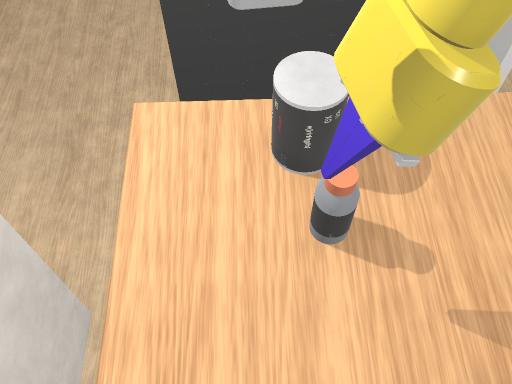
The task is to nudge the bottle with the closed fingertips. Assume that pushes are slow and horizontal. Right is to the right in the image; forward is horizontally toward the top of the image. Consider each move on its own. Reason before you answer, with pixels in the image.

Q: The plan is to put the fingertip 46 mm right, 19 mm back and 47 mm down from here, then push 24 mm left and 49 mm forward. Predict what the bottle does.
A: Center of mass: [334, 205]
Path: [375, 226] to [340, 177]
The push is 90 mm up, and the edge of the base is 20 mm past the center of mass.
Tipping takes table friction over about 0.2, and most tables have more.
Answer: It starts to tip over.

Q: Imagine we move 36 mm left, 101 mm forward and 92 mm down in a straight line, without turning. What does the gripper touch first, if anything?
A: Path of the gripper's tip: [324, 175] to [272, 144]
Height above the table: 137 mm to 45 mm
After 104 mm, a finger hits the can at [303, 105].
Answer: The can
